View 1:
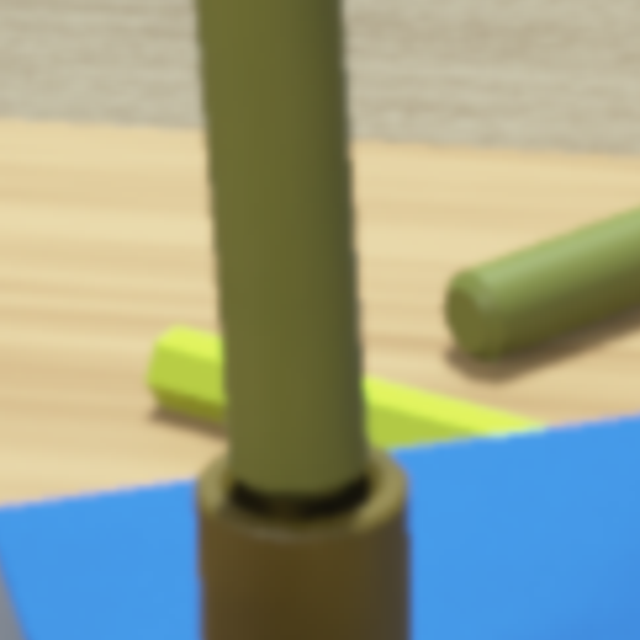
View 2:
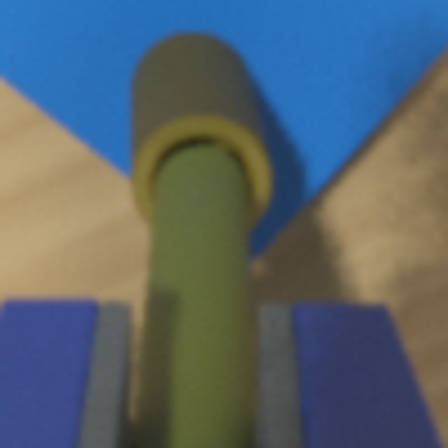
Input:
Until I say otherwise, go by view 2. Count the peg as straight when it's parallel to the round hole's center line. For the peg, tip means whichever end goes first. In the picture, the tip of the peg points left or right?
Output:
right

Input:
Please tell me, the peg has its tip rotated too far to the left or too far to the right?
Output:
Too far to the right.
